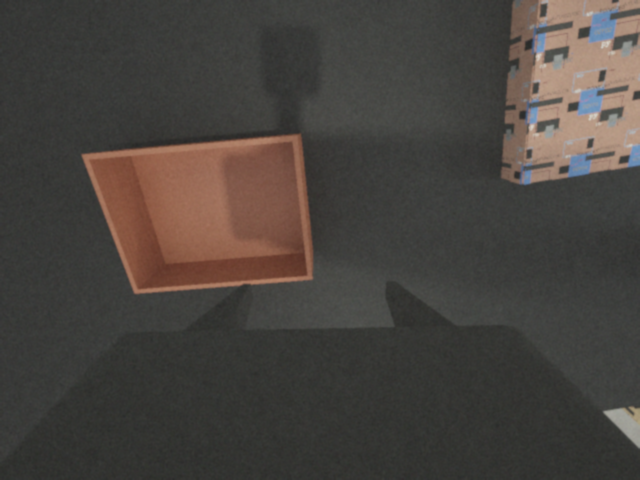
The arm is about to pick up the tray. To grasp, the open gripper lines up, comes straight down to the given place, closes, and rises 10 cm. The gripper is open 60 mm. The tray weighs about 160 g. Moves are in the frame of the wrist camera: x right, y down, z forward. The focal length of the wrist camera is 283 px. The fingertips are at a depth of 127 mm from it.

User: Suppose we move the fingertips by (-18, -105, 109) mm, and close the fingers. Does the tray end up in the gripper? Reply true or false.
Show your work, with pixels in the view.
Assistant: Open fingertips: (261, 140) and (333, 139)
Their height above the table: 28 mm
Way in: a finger hits the tray at (255, 144).
Answer: false
